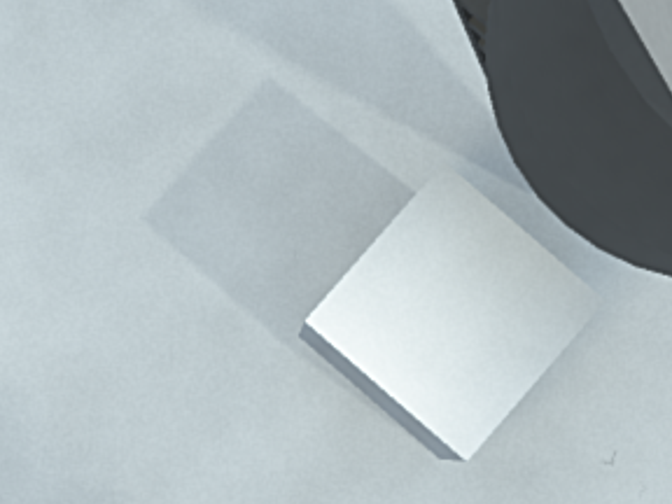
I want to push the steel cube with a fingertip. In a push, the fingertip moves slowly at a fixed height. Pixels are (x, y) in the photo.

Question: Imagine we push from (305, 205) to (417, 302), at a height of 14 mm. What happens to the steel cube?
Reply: It slides along with almost no turn.
